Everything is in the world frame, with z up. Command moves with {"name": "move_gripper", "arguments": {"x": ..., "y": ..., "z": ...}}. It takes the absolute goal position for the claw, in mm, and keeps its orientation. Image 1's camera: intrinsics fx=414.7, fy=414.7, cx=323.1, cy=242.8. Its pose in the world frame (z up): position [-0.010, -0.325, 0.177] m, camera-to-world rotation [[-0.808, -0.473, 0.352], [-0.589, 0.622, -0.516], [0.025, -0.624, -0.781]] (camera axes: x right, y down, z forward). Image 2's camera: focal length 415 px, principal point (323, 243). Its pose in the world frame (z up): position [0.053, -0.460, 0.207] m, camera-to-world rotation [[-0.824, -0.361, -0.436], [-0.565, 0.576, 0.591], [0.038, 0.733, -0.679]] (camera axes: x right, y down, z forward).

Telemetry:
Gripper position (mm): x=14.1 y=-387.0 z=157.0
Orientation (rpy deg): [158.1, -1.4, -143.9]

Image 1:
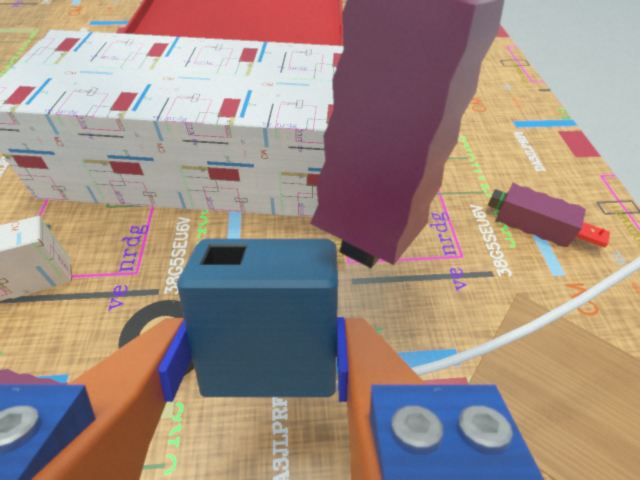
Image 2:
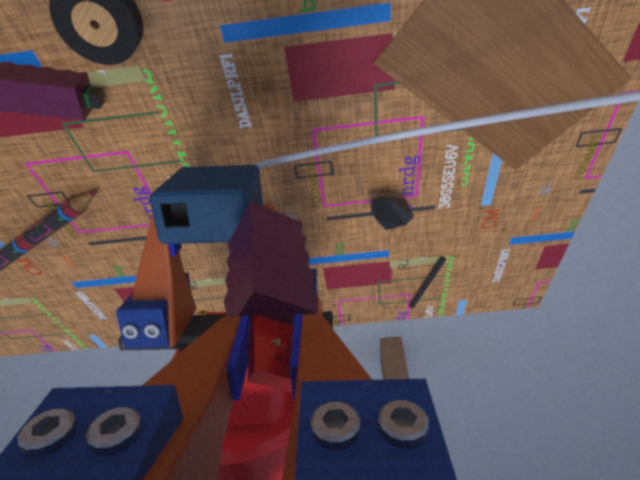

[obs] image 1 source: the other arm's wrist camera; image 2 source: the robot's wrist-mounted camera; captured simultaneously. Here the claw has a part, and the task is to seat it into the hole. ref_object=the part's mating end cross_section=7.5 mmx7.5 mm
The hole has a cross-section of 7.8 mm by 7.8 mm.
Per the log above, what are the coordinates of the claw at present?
x=14.1 y=-387.0 z=157.0
